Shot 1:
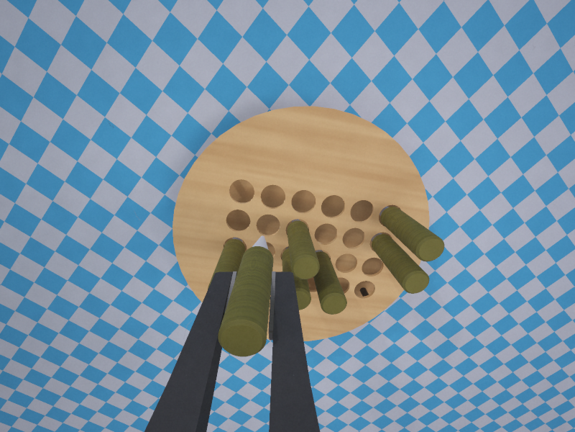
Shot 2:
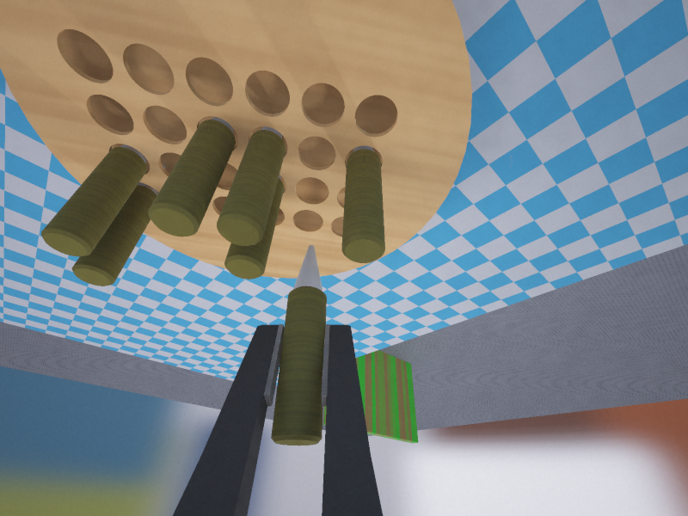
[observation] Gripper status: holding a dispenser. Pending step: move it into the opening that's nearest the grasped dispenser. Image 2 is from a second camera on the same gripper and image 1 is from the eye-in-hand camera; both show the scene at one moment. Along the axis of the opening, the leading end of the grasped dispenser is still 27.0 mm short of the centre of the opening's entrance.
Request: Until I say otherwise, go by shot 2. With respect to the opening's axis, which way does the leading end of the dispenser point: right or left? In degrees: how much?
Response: 2° left
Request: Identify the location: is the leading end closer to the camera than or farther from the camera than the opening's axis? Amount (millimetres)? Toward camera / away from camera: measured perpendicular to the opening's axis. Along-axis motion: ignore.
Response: 4.0 mm farther
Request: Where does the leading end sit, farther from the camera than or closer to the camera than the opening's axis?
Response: farther
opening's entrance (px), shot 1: (268, 225)
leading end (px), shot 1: (262, 237)
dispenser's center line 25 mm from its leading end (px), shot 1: (257, 263)
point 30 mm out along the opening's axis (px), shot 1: (267, 248)
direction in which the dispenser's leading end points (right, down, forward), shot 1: [0.00, -0.37, 0.93]
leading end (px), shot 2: (311, 246)
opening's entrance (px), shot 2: (311, 191)
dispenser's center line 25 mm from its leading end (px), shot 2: (307, 303)
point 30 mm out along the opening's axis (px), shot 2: (303, 245)
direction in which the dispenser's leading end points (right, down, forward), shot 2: [0.00, -0.81, 0.59]
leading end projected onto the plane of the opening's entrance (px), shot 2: (317, 199)
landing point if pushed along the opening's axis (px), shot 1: (264, 218)
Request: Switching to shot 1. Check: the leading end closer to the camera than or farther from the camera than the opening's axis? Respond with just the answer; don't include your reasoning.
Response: closer
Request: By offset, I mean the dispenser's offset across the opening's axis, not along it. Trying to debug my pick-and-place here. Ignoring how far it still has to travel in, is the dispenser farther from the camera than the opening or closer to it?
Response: Closer
